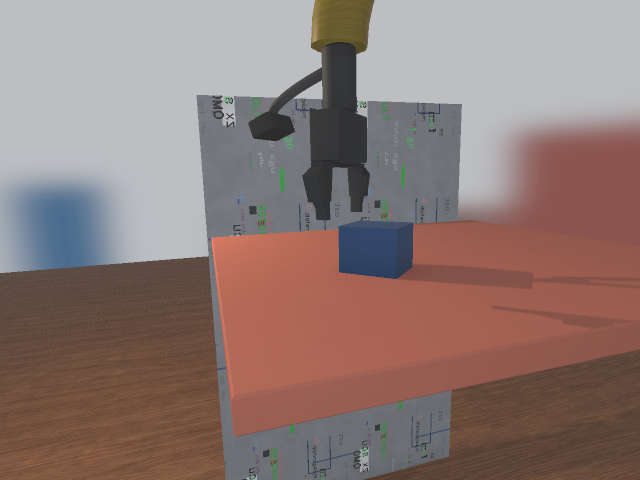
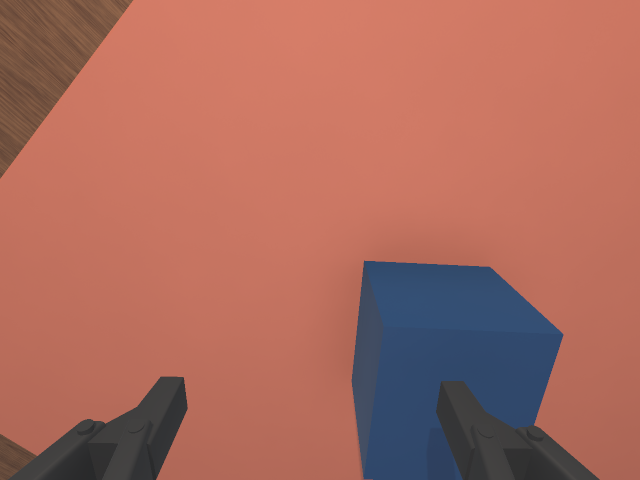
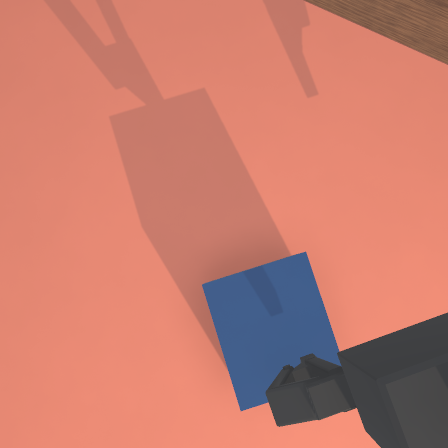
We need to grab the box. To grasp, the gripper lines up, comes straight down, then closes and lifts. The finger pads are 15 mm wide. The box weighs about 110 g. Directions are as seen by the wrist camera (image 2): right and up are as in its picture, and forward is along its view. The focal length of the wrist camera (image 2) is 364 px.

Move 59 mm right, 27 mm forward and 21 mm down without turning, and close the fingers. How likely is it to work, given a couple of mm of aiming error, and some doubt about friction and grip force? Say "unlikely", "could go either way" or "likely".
could go either way

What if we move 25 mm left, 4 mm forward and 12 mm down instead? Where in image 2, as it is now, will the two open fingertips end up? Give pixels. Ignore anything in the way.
(125, 419) and (370, 423)

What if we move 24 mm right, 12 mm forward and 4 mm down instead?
(256, 391) and (487, 394)
